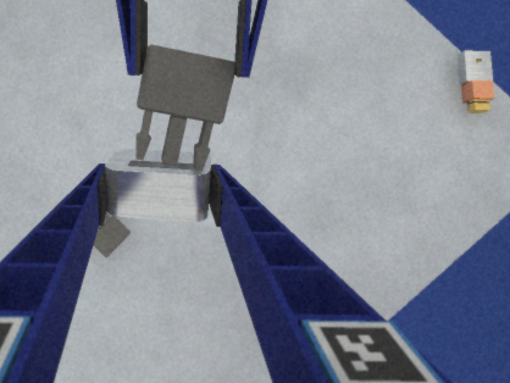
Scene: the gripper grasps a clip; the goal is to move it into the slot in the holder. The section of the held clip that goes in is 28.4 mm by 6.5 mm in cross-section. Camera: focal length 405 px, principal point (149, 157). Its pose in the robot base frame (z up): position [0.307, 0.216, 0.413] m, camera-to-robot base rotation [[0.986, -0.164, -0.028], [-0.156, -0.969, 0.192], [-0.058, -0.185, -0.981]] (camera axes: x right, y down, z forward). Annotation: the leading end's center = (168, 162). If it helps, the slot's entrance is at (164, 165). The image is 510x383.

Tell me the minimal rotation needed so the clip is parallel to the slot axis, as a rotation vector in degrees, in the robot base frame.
[4, -6, 9]

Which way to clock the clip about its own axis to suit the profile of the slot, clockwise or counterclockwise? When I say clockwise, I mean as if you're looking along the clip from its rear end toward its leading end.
Clockwise

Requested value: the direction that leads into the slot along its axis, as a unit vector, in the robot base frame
[-0.16, -0.86, -0.49]

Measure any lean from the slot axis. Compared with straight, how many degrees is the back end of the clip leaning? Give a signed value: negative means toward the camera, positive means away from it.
+5°

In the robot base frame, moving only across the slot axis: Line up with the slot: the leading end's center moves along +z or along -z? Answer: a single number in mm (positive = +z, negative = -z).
-5.2

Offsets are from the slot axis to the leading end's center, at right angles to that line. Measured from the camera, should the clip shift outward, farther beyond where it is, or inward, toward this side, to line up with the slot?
Outward

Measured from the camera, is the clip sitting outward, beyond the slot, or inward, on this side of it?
Inward

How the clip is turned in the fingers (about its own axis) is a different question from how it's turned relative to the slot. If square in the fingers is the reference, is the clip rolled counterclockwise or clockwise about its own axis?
Counterclockwise

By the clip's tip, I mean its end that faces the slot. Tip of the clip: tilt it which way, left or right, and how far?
11° to the right
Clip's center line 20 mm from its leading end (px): (179, 111)
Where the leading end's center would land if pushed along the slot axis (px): (168, 170)
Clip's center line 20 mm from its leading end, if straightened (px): (169, 111)
